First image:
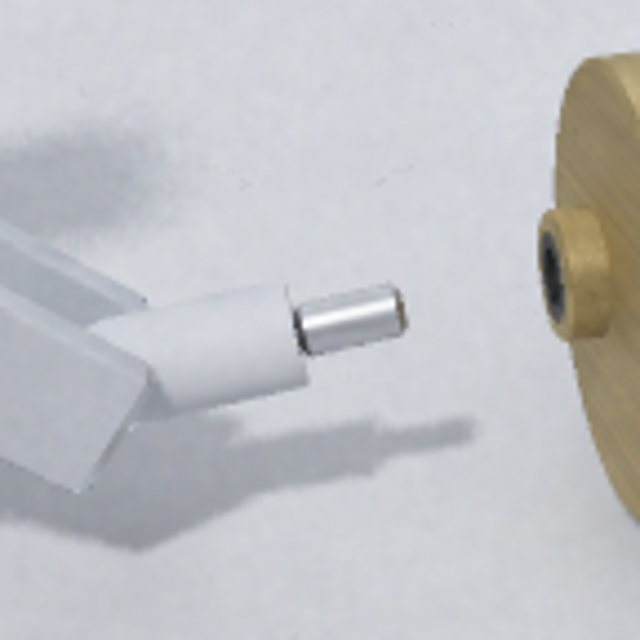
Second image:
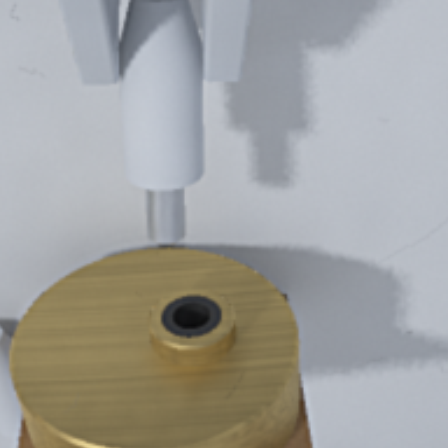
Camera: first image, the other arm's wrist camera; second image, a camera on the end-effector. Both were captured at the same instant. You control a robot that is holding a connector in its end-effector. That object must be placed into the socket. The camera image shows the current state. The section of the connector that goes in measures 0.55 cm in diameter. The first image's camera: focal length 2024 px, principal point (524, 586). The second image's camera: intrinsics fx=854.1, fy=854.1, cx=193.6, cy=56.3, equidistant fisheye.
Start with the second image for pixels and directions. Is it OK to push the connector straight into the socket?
Not yet. Swing the connector's back end 4° left and 7° closer to the camera, pivoting on its leading end. Shift the connector 2 mm right. Then push it straight in.
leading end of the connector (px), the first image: (403, 308)
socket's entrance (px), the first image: (552, 276)
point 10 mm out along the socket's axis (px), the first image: (457, 290)
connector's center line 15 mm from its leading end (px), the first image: (257, 341)
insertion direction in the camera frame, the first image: [0.97, -0.16, 0.17]
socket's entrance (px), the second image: (191, 316)
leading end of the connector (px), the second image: (166, 238)
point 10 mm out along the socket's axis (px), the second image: (186, 268)
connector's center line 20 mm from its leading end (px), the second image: (162, 112)
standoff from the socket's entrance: 16 mm
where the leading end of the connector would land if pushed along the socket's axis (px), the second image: (176, 316)
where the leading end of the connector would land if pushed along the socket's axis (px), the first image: (558, 286)
